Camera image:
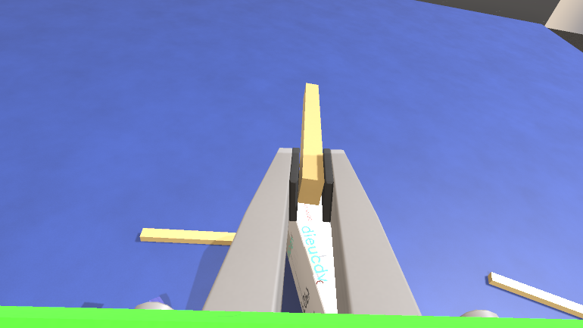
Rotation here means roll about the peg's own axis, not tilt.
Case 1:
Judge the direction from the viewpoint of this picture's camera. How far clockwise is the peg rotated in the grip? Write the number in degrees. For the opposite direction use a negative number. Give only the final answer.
+8
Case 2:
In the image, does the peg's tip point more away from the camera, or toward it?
Away
